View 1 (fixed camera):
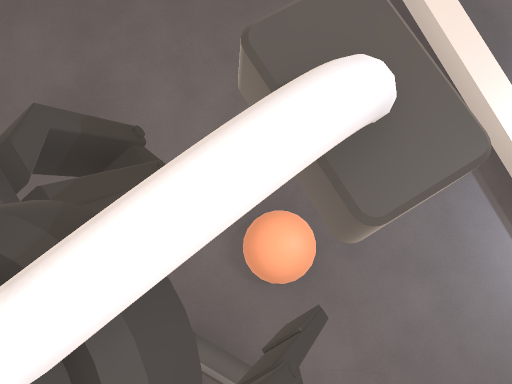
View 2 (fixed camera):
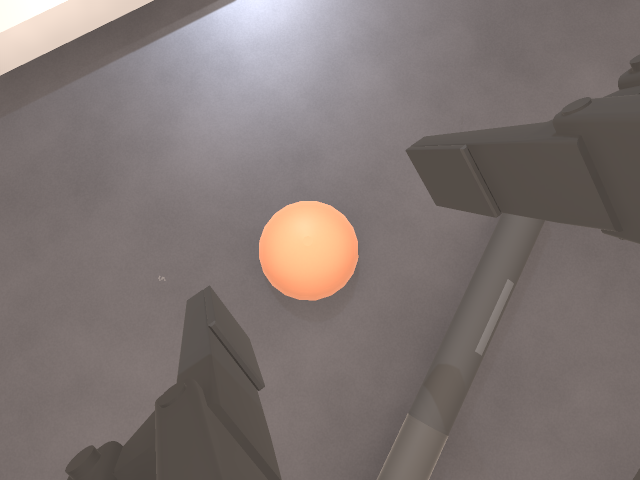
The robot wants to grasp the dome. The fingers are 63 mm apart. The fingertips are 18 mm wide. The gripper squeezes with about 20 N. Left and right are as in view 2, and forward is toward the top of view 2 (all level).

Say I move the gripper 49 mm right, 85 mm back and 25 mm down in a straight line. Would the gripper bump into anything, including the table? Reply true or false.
false
